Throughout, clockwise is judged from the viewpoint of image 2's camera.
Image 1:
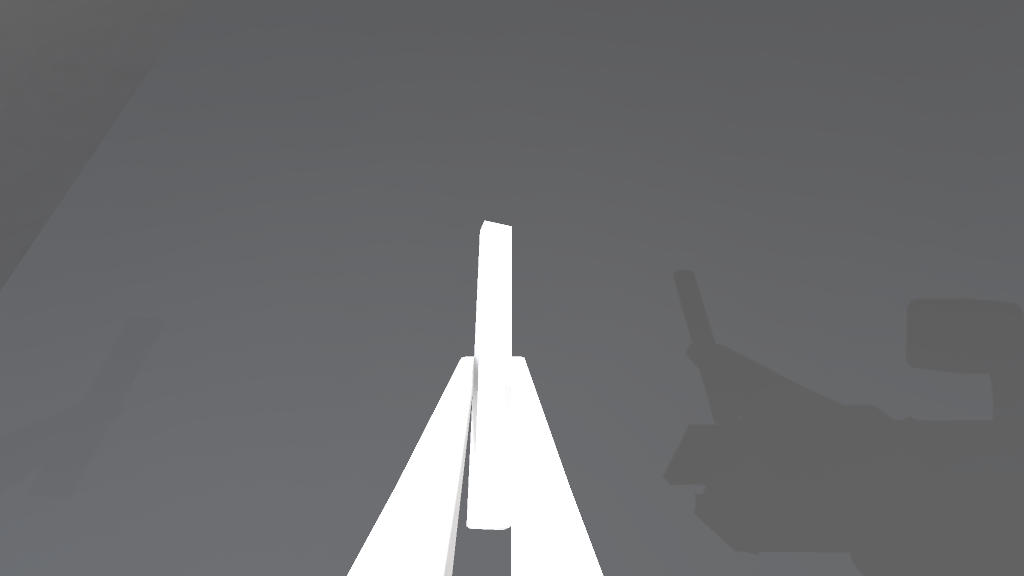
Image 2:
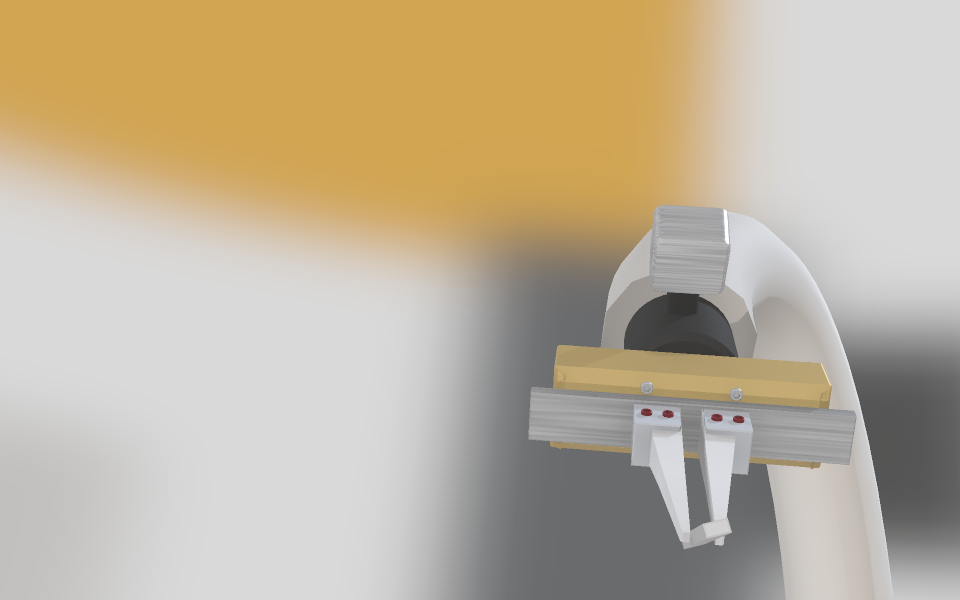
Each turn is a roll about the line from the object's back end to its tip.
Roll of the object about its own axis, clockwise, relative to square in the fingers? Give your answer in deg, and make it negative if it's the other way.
-19
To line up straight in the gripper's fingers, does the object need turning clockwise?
Yes
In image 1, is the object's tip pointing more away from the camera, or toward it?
Away
